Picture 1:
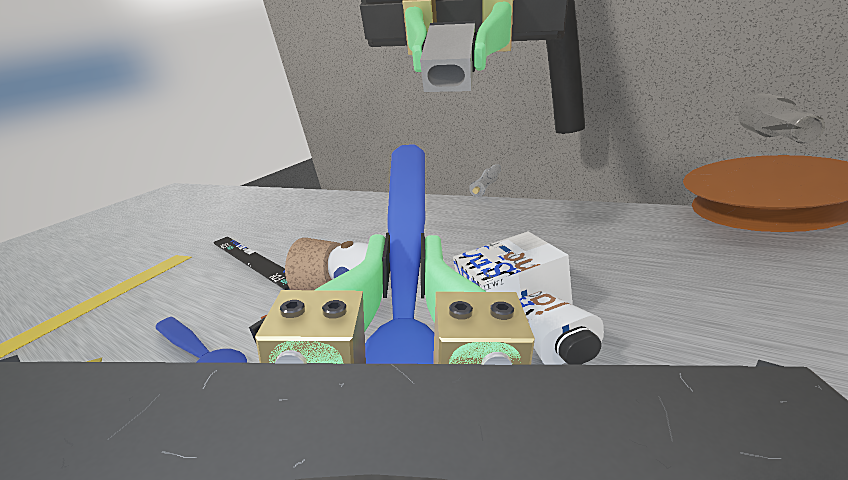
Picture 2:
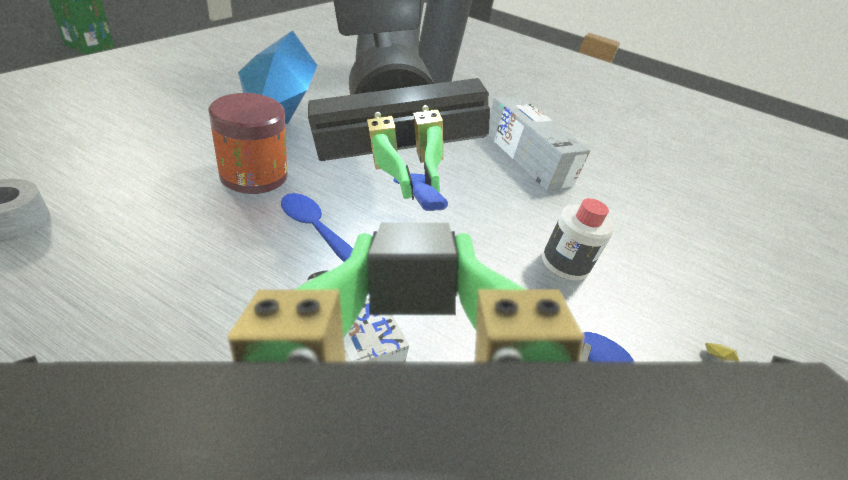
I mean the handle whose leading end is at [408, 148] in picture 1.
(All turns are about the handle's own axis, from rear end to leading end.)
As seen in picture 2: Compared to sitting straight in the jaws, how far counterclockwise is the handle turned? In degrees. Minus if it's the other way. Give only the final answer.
-5.4
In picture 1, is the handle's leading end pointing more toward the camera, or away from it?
Away
